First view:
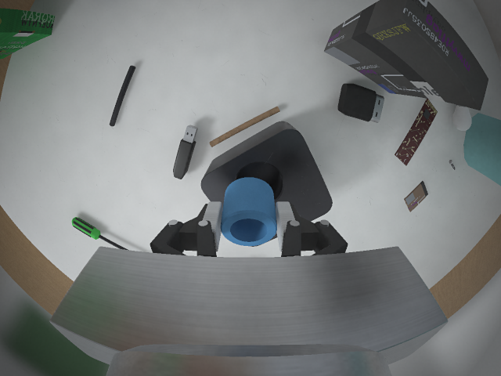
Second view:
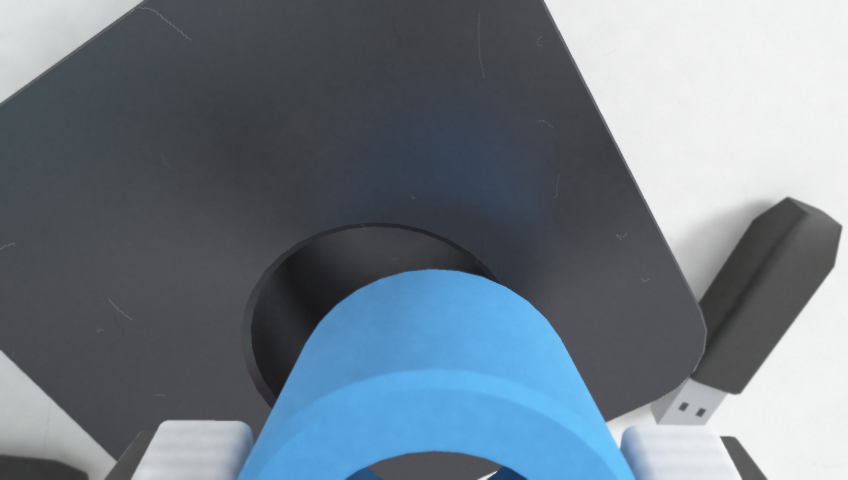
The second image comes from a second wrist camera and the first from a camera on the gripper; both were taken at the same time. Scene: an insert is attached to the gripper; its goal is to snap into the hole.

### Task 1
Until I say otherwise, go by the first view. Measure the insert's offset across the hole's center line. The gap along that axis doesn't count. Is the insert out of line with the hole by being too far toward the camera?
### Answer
No
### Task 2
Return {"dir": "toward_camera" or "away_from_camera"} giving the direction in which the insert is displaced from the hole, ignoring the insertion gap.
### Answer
{"dir": "away_from_camera"}
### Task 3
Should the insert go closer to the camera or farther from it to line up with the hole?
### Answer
Closer
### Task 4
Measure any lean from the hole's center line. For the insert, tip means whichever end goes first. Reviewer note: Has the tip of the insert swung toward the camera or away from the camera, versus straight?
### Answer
The tip has swung 14° toward the camera.
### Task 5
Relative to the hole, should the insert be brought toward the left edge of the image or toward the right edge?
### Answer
It should be brought toward the right edge.
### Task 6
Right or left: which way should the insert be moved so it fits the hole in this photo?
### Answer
right
